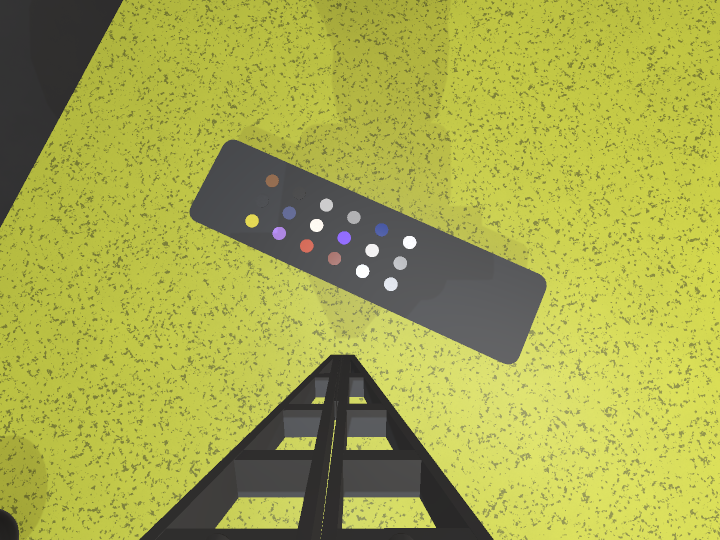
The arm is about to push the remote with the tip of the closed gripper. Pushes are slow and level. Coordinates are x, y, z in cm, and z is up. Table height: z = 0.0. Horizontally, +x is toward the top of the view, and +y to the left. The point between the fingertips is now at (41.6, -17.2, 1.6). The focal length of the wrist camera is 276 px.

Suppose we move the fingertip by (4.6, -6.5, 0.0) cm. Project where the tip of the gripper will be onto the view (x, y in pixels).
(465, 273)

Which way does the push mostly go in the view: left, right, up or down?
right

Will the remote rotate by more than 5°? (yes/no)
yes
